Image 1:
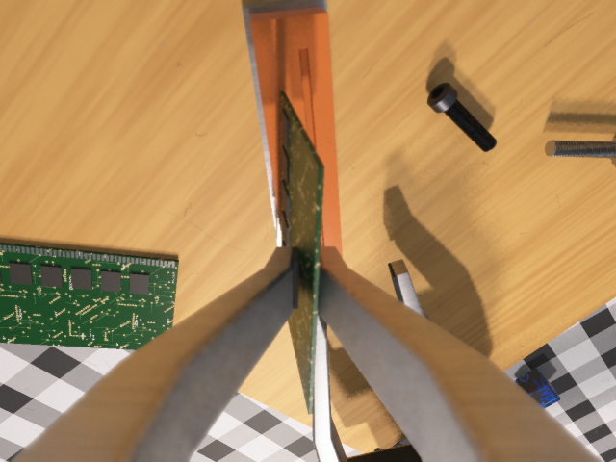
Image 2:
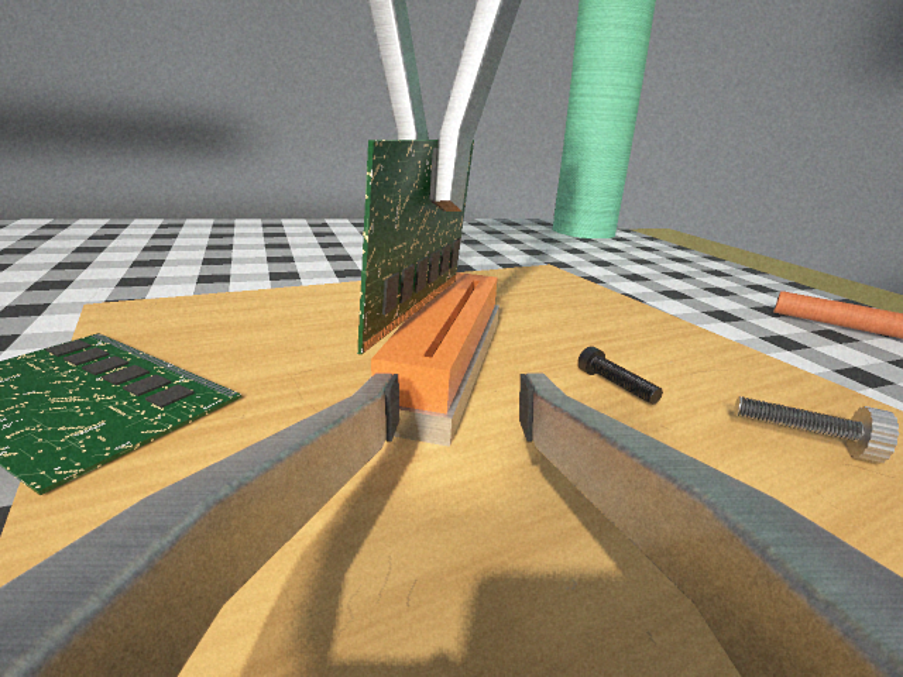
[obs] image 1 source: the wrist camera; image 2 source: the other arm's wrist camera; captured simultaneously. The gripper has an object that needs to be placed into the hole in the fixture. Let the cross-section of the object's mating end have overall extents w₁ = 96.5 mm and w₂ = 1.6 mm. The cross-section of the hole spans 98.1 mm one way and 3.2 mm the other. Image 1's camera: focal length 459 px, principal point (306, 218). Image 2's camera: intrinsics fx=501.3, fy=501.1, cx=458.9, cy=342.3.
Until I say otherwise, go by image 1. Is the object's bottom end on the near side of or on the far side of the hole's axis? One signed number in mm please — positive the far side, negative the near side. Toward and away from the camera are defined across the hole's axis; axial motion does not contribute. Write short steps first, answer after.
Image 1: leading end at (282, 204), hole at (314, 171)
Image 2: leading end at (416, 310), hole at (456, 310)
Let g be the gap along the axis, d the offset away from image 1's camera, and s the offset to the right in image 1
s ≈ -16.0 mm
In image 1 it looks 9.2 mm out along the axis: 0.46 g + 0.89 d + 0.08 s = 9.2
In image 2 it looks -1.1 mm out along the axis: 0.94 g - 0.34 d - 0.03 s = -1.1
Solving: g = 2.2 mm, d = 10.7 mm
Answer: 10.7

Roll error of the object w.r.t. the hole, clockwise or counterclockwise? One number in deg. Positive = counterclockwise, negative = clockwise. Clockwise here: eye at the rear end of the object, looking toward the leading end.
-7

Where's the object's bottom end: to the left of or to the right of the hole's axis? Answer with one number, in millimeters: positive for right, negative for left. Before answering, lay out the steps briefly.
Leading end at (282, 204), hole at (314, 171)
Gap along the axis ≈ 2.2 mm
Pushed straight in, it lands at (282, 202)
Its miss has a component of 38.1 px left
Scale that way ≈ 2.38 px/mm
Offset = 38.1 / 2.38 = 16.0 mm
Answer: -16.0

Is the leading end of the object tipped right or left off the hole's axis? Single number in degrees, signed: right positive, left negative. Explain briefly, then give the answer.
Leading end at (282, 204)
50 mm back along its center line: (304, 279)
If it were straight, that would be at (294, 280)
The difference has a component of 10.2 px right
At about 3.03 px/mm, that's 10.2 / 3.03 = 3.4 mm
Its rear end leans asin(3.4 / 50) = 4° that way, so its leading end points left
Answer: -4

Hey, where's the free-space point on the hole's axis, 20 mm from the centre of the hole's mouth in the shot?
(321, 195)

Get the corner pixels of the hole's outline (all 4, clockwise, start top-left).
(299, 52), (308, 50), (325, 263), (319, 264)

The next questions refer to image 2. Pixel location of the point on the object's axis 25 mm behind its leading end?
(422, 251)

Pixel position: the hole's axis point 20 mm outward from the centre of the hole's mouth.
(459, 265)

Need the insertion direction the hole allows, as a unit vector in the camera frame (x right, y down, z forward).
[-0.07, 0.91, 0.40]

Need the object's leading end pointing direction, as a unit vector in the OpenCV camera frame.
[-0.13, 0.90, 0.42]

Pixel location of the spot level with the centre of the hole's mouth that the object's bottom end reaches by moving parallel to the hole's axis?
(416, 315)
